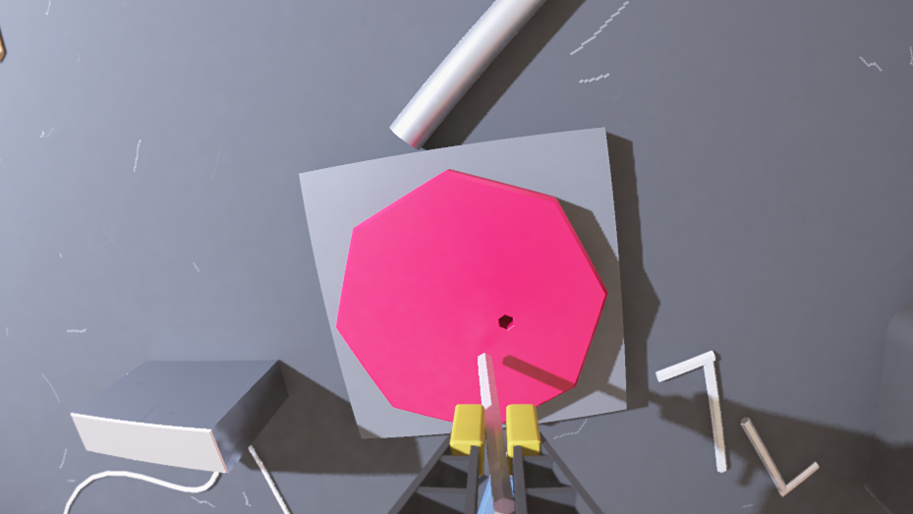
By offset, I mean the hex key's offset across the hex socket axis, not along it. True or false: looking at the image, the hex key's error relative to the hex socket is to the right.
False
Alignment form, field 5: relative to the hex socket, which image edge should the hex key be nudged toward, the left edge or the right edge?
Right edge
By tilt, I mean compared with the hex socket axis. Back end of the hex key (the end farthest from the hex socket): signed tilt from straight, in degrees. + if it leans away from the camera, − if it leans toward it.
5°
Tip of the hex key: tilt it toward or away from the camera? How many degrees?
Away, 5°
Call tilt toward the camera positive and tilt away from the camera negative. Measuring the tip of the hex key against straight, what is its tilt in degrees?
+5°
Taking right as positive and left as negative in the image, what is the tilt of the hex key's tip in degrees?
-5°
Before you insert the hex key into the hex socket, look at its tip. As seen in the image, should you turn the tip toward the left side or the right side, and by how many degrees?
The right side, 5 degrees
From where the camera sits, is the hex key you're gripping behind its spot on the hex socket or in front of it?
Behind
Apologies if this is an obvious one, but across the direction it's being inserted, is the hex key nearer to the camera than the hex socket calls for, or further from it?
further
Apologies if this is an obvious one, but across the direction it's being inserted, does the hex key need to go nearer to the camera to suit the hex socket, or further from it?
nearer
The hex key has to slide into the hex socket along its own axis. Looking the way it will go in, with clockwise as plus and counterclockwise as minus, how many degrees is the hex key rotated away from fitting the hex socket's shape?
+8°
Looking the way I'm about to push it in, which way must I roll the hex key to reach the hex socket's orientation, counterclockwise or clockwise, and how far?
Counterclockwise, 8°.
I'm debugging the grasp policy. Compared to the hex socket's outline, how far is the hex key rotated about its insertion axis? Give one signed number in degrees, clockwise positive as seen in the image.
8°
